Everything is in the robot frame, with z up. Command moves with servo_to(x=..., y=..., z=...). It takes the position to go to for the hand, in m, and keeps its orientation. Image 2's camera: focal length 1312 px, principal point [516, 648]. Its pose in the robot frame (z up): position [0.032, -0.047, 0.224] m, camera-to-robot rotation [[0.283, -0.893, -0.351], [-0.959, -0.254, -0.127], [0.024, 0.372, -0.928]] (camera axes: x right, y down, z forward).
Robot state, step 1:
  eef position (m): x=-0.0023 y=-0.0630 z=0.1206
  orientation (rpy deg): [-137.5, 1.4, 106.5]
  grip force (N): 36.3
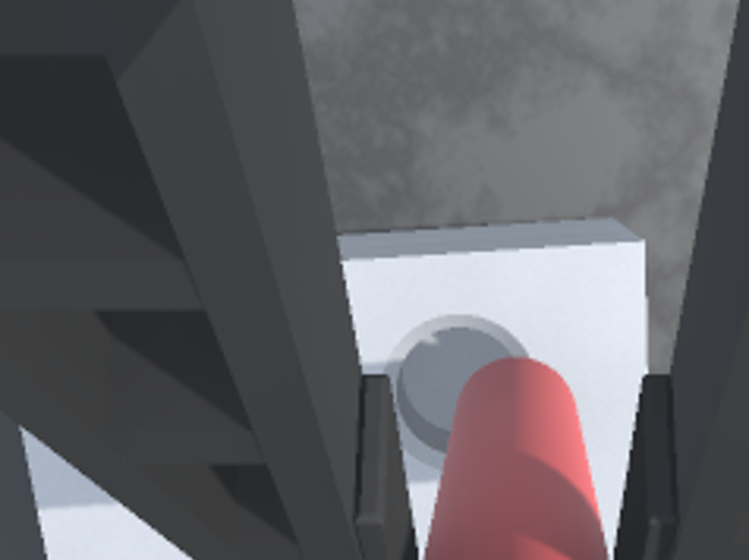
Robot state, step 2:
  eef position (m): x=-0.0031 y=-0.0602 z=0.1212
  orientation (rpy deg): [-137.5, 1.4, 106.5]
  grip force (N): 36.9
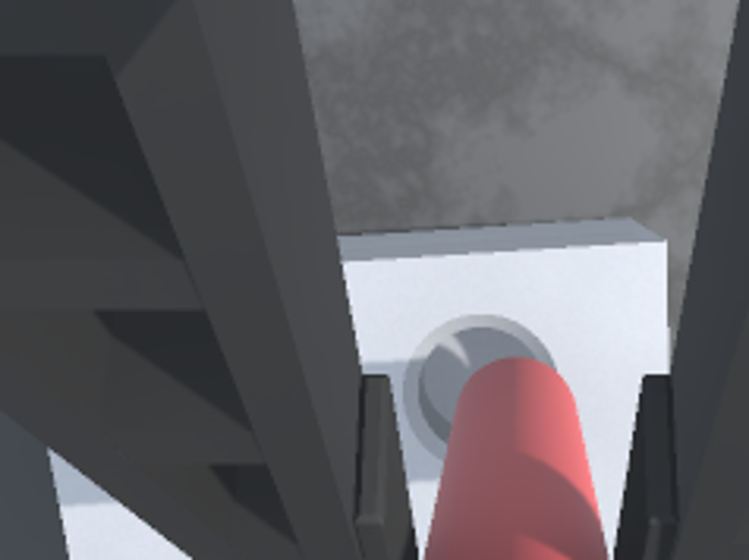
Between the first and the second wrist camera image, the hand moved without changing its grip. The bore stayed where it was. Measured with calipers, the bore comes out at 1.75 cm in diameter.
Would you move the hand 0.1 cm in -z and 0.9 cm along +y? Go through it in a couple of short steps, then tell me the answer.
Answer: Now at x=-0.0031 y=-0.0602 z=0.1212
Move by x=0.0000 y=0.0090 z=-0.0010
x: -0.0031 + 0.0000 = -0.0031
y: -0.0602 + 0.0090 = -0.0512
z: 0.1212 - 0.0010 = 0.1202
So: servo_to(x=-0.0031, y=-0.0512, z=0.1202)
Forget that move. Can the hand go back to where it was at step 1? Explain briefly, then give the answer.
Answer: Now at x=-0.0031 y=-0.0602 z=0.1212
Move by x=0.0008 y=-0.0028 z=-0.0006
x: -0.0031 + 0.0008 = -0.0023
y: -0.0602 - 0.0028 = -0.0630
z: 0.1212 - 0.0006 = 0.1206
So: servo_to(x=-0.0023, y=-0.0630, z=0.1206)
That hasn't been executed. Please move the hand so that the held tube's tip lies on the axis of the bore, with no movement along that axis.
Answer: servo_to(x=-0.0017, y=-0.0549, z=0.1212)
